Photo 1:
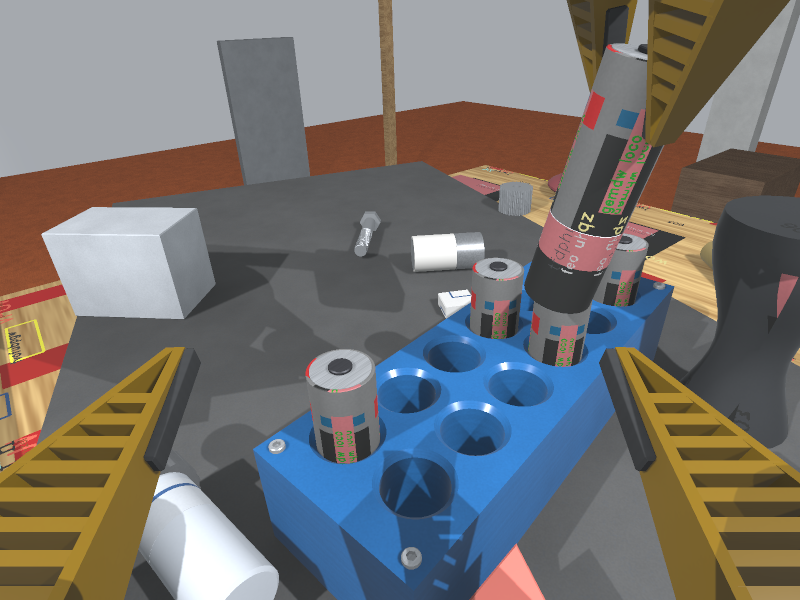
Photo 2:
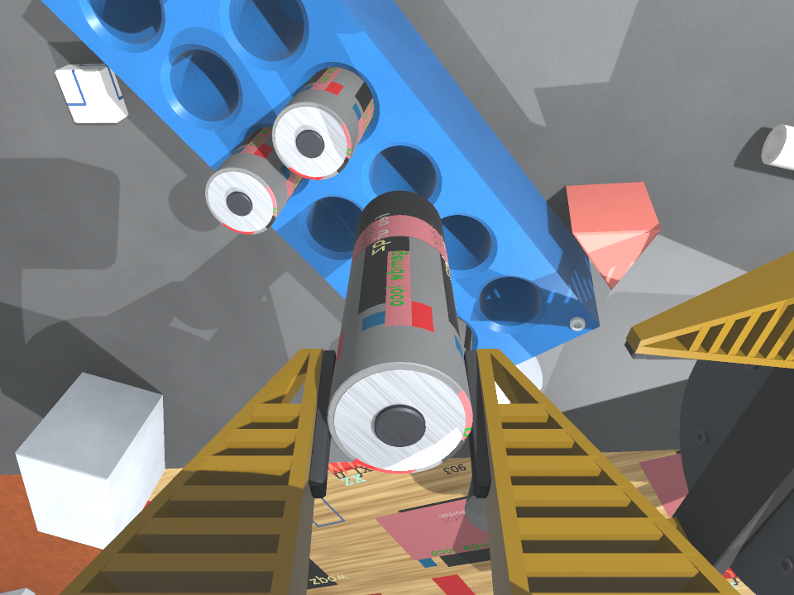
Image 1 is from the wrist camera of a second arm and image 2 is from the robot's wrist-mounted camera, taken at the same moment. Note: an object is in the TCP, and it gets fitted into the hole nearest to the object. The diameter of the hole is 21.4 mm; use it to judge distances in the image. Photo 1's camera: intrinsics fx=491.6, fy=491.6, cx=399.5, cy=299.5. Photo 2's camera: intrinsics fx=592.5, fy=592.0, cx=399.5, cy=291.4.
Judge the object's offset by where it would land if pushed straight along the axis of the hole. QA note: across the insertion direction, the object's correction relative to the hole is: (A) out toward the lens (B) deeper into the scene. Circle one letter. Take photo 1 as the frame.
B
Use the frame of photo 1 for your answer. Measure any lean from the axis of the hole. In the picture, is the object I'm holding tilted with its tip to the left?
Yes
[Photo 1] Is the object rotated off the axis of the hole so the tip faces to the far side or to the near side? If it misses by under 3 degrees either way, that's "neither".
far side
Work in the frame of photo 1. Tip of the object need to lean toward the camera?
Yes
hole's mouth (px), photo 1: [518, 382]
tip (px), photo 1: [556, 293]
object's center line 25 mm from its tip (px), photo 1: [584, 224]
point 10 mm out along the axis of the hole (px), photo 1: [520, 361]
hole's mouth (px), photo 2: [401, 180]
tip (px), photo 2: [399, 230]
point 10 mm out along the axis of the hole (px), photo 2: [395, 195]
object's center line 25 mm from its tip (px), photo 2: [399, 277]
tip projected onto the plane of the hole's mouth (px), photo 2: [421, 162]
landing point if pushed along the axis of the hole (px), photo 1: [541, 392]
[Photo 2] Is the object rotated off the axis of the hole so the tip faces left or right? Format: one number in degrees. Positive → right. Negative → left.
-7
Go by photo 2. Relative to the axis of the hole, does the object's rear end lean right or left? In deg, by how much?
7 degrees right
